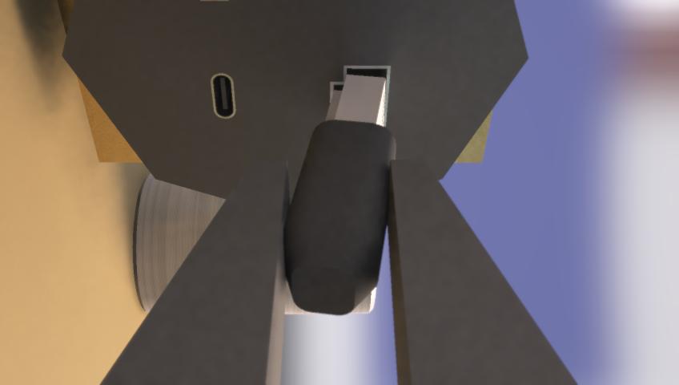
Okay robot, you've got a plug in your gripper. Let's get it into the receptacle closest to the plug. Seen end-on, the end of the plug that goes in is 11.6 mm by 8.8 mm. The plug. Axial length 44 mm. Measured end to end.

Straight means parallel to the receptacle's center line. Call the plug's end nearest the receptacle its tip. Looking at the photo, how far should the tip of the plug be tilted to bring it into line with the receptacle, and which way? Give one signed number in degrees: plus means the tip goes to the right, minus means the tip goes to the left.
-10°
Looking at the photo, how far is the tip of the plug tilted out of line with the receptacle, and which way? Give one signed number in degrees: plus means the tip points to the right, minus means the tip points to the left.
10°
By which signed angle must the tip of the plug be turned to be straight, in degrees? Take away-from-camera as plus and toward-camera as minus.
-4°
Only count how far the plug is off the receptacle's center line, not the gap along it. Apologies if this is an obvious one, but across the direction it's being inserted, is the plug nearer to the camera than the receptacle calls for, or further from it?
further
